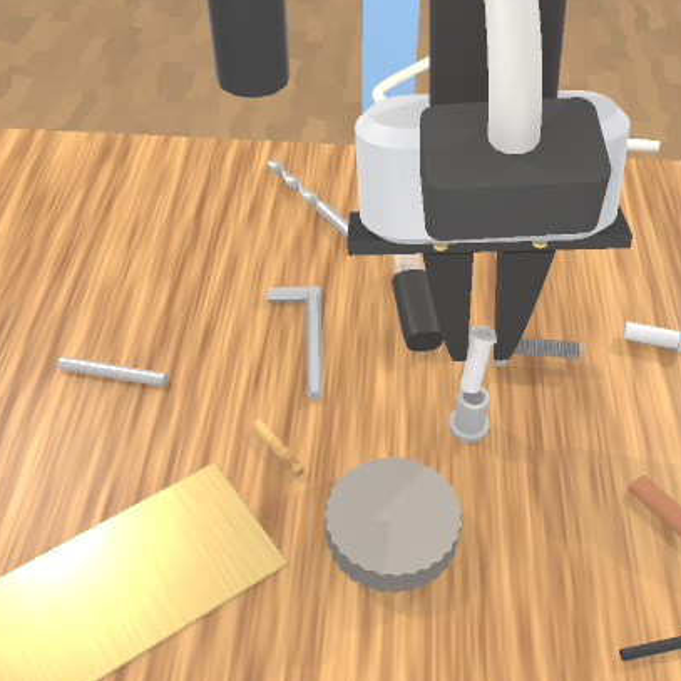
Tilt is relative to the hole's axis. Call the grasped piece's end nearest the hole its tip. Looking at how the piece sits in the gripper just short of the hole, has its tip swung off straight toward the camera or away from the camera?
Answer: Its tip has swung 16° toward the camera.

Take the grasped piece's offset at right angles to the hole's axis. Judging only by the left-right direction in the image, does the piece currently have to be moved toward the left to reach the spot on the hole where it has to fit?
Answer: No

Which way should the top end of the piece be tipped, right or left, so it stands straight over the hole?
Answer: It should be tipped left.

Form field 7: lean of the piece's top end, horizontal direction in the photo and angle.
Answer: Right, 5°
